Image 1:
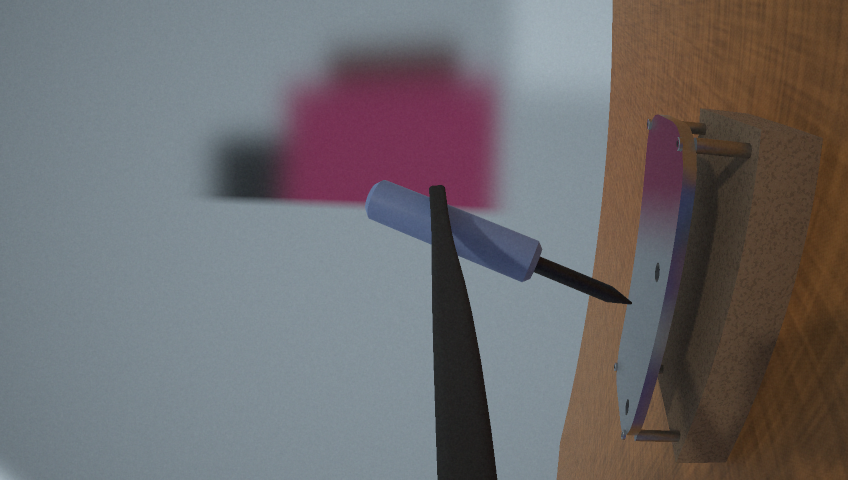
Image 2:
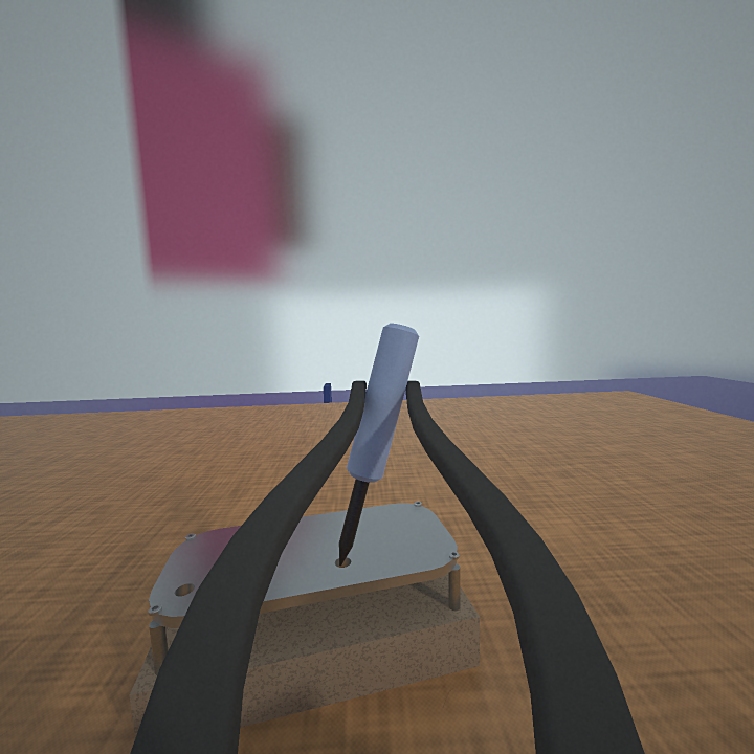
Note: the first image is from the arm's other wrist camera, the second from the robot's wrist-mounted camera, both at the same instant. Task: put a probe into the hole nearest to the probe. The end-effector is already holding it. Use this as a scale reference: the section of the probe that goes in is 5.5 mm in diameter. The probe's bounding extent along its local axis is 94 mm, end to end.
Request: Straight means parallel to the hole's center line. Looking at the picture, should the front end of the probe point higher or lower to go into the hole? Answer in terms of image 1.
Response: higher

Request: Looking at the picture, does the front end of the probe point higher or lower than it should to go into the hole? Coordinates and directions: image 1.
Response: lower

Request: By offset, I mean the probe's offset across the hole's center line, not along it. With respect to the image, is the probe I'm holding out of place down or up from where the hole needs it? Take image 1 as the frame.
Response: down

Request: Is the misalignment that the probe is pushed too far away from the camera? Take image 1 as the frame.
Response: No

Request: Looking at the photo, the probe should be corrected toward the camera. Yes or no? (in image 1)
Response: No

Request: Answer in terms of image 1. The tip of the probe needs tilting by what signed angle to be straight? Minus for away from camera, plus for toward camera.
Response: +4.0°

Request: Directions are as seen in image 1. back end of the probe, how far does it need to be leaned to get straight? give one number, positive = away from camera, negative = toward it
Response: +4.0°
